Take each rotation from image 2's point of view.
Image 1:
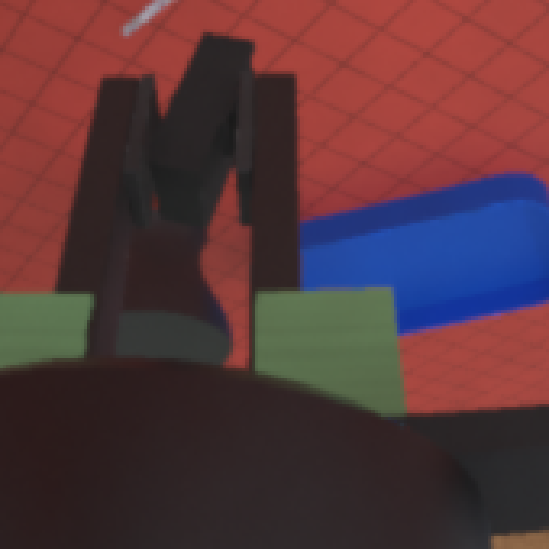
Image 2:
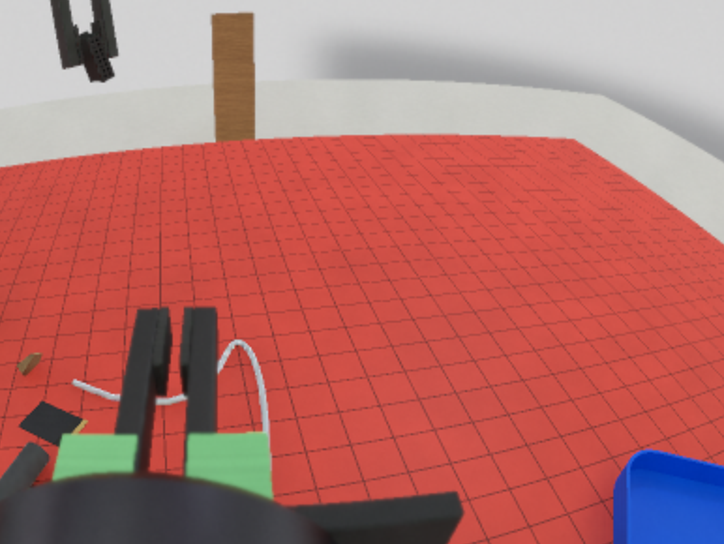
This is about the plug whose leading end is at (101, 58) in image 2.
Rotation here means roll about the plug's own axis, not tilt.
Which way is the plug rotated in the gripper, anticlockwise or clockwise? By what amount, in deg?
16° anticlockwise
